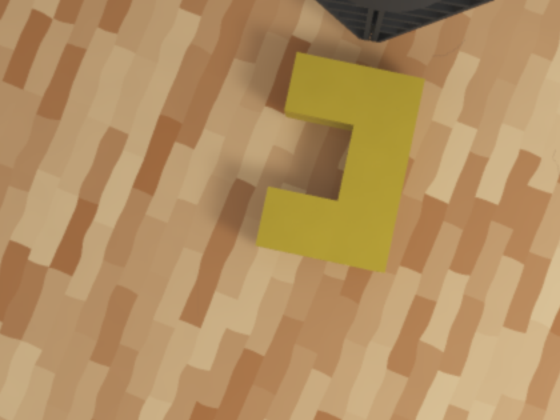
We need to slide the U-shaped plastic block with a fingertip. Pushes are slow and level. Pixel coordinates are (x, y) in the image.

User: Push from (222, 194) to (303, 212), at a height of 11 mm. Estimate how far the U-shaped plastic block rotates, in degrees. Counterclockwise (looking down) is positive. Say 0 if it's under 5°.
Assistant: 17
